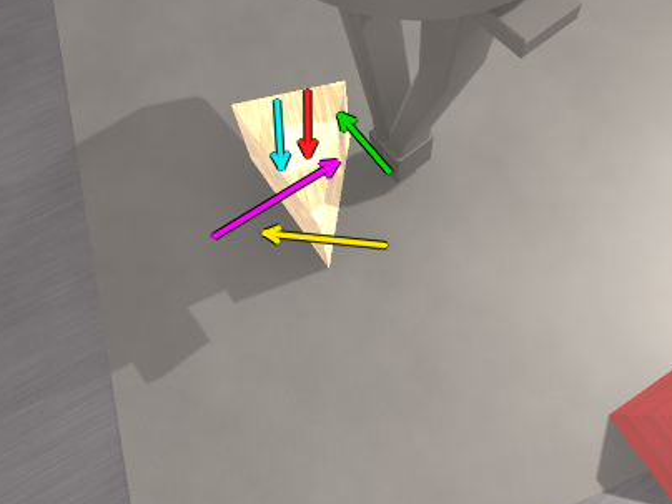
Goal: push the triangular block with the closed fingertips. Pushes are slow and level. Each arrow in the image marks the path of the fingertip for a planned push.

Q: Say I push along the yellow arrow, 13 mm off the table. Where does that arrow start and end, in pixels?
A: From (385, 245) to (265, 233)

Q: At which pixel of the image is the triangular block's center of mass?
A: (304, 161)

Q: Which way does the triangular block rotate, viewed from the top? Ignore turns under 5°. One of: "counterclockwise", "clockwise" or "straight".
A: clockwise
